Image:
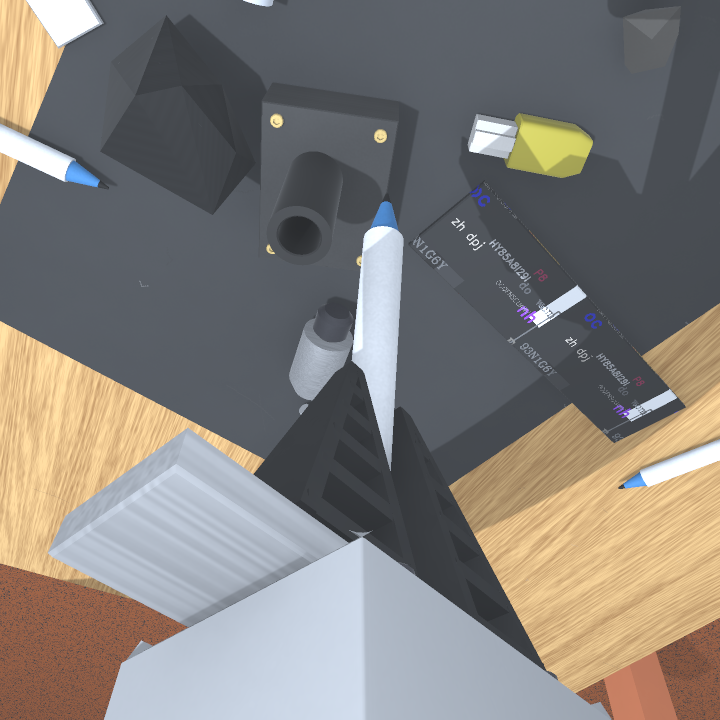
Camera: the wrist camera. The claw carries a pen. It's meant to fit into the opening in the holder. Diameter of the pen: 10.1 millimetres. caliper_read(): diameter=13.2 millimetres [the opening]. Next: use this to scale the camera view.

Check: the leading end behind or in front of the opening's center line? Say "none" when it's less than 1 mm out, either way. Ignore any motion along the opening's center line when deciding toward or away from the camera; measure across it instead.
in front
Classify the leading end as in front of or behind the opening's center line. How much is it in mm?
in front, 25.0 mm
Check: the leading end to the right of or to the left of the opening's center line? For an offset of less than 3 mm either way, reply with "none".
right
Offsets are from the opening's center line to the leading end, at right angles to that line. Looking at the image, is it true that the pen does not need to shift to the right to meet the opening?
Yes
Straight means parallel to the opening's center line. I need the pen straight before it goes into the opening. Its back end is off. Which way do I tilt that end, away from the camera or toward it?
Toward the camera.
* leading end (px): [387, 194]
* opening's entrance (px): [299, 236]
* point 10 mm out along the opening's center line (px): [294, 252]
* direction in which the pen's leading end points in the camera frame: [0.08, -0.87, 0.48]
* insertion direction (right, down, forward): [0.05, -0.64, 0.77]
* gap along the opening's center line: 14.2 mm
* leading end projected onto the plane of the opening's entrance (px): [387, 173]
